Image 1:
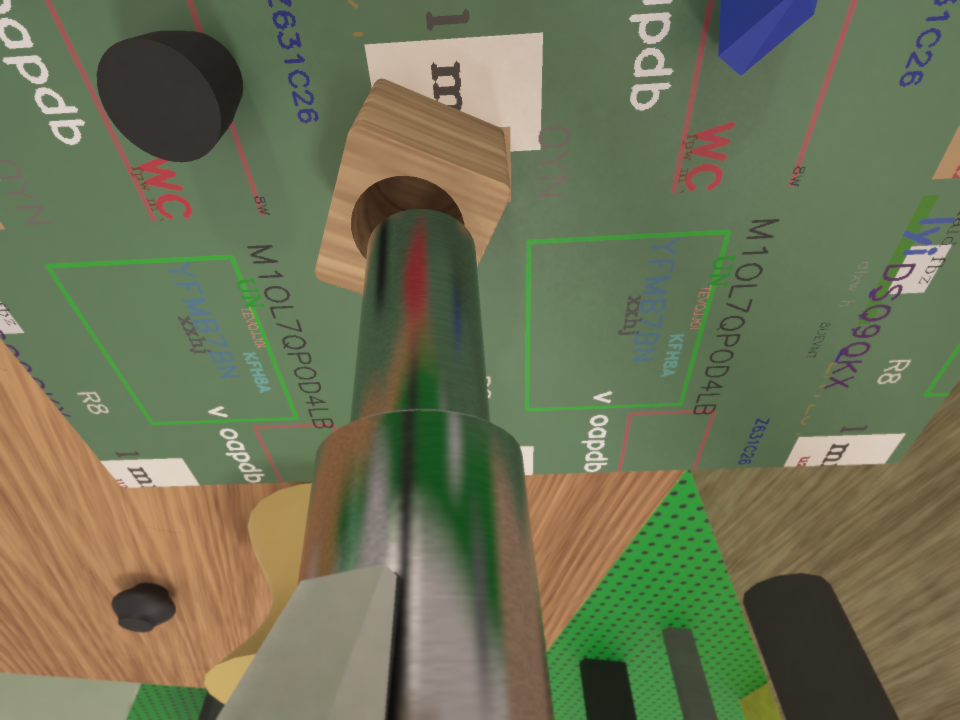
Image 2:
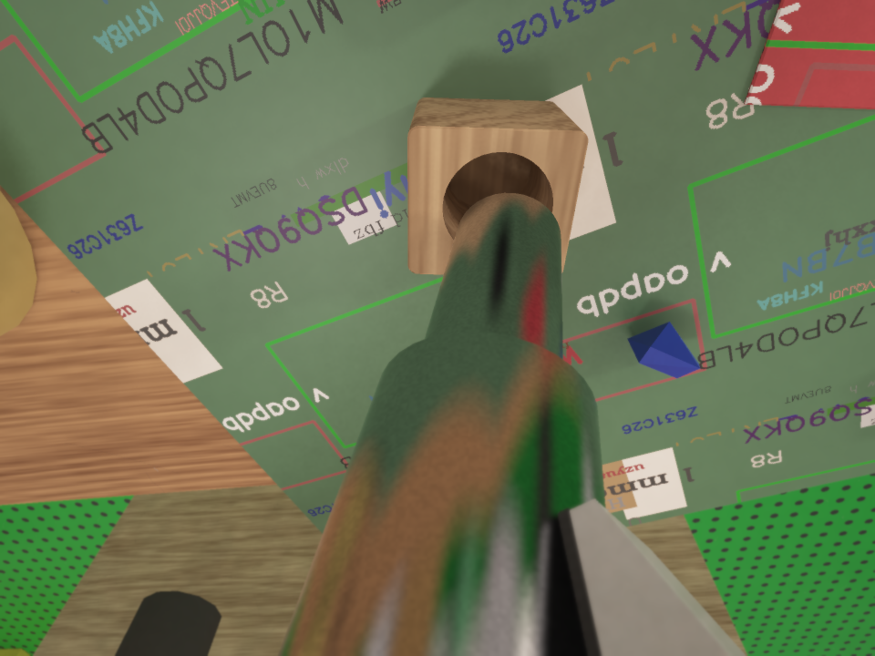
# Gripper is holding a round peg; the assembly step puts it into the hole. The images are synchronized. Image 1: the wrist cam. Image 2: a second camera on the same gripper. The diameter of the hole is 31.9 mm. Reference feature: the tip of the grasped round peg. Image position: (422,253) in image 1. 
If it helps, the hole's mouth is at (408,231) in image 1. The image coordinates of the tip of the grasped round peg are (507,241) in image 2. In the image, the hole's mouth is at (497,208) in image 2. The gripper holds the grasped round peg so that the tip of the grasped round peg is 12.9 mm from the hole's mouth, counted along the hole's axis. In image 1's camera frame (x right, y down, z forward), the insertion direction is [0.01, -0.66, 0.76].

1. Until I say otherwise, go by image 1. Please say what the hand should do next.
Swing the round peg's tail end 6° left and 10° toward the camera, pivoting on its tip. Shift the round peg 4.7 mm left and 1.4 mm away from the camera. Then push it straight in.
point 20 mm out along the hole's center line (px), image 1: (400,269)
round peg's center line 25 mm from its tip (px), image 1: (421,325)
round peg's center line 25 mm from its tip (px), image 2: (499,295)
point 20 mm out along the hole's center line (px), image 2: (504,236)
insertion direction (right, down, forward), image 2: [0.03, -0.55, 0.83]
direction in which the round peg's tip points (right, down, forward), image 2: [0.19, -0.64, 0.74]
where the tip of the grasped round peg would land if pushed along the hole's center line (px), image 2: (503,223)
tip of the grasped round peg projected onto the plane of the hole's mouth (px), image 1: (425,230)

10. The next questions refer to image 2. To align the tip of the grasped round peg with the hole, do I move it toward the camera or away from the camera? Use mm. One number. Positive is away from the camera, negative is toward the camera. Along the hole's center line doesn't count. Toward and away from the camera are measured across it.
-4.9

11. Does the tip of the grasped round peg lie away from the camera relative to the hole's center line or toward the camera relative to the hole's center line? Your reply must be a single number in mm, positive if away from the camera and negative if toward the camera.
4.9
